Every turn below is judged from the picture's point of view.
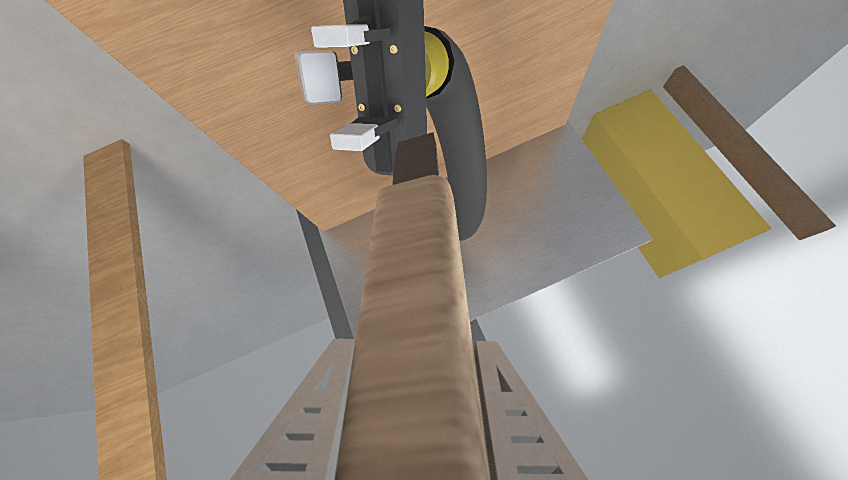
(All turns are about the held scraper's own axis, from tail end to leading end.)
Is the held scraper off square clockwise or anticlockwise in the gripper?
anticlockwise
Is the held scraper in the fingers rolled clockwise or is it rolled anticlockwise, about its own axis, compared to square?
anticlockwise
